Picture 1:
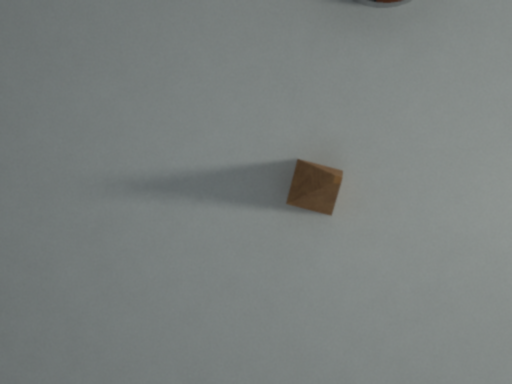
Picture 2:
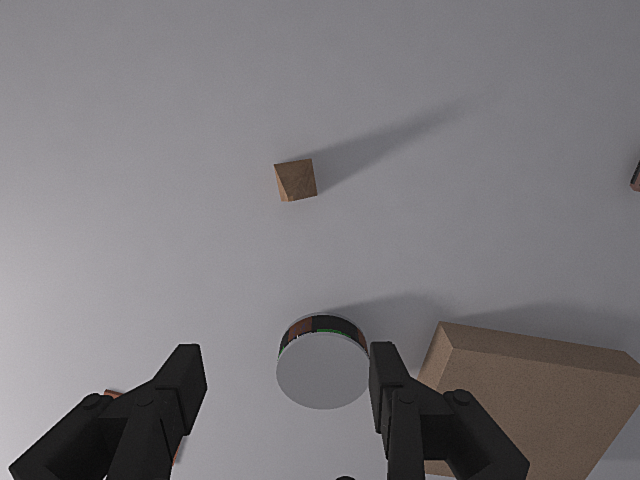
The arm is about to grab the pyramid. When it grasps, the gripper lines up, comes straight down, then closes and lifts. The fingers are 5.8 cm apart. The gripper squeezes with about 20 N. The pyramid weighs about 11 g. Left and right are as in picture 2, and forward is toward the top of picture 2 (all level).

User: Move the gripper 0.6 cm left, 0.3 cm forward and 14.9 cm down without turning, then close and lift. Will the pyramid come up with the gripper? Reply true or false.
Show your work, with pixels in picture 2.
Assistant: Open fingertips: [257, 219] and [336, 217]
Their height above the table: 3.3 cm
Way in: clear.
Between the pads: nothing. They close 0.4 cm to the side of it.
Answer: false
